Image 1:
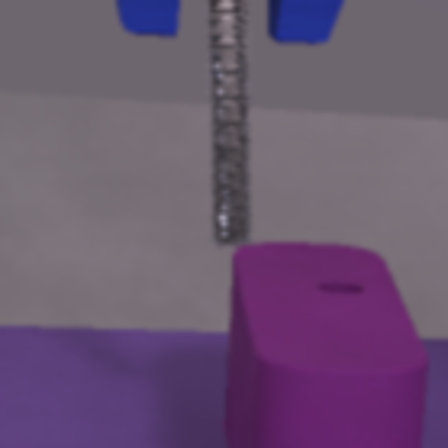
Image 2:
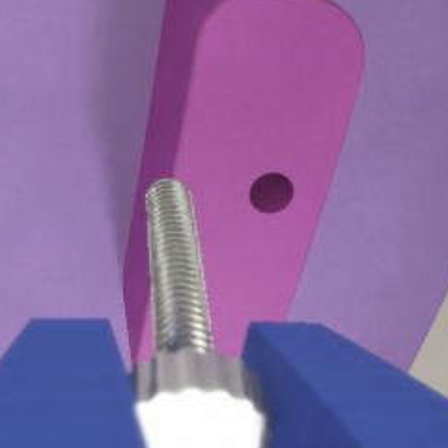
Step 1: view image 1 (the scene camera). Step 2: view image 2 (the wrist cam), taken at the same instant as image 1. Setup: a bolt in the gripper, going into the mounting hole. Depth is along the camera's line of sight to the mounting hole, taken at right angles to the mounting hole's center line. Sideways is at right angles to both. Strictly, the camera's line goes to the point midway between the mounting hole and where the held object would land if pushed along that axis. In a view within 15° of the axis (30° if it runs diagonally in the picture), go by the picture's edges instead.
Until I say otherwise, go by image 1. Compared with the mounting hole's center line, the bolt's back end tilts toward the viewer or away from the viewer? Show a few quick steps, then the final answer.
If it were straight, the bolt would be seen about 77° from end-on
It's seen about 73° from end-on
Its back end leans 77 - 73 = 4° toward the viewer, so its tip points away from the viewer
So: toward
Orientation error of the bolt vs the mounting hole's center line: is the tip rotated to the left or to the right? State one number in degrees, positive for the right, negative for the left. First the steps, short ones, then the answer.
Tip at [231, 241]
30 mm back along its center line: [228, 33]
If it were straight, that would be at [241, 30]
The difference has a component of 12.5 px to the left
At about 7.13 px/mm, that's 12.5 / 7.13 = 1.8 mm
Its back end leans asin(1.8 / 30) = 3° that way, so its tip points to the right
So: 3
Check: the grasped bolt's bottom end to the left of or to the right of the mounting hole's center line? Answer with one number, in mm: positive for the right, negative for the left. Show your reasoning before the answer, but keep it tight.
Tip at [231, 241], mounting hole at [340, 288]
Gap along the axis ≈ 6.2 mm
Pushed straight in, it lands at [229, 283]
Its miss has a component of 111.2 px to the left
Scale that way ≈ 6.86 px/mm
Offset = 111.2 / 6.86 = 16.2 mm
So: -16.2
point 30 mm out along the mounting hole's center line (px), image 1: [354, 80]
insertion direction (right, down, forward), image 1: [-0.04, 0.92, 0.39]
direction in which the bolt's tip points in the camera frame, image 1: [0.02, 0.89, 0.45]
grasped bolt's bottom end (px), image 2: [168, 196]
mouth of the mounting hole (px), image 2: [271, 193]
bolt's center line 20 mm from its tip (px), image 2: [178, 290]
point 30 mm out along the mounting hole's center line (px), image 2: [336, 321]
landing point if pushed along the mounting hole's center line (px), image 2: [162, 175]
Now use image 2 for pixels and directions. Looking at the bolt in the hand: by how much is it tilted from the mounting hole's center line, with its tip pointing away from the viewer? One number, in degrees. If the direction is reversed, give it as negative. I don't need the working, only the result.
-1
